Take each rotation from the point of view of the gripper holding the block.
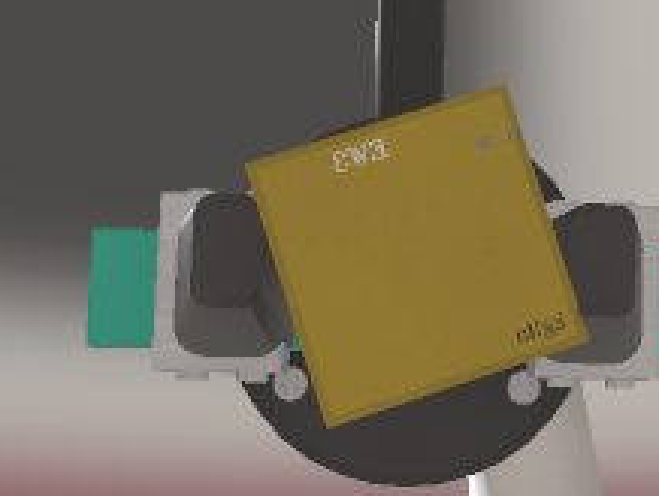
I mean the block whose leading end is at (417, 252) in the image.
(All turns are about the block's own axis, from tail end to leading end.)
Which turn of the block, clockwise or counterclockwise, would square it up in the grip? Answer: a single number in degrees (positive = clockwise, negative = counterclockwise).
-20
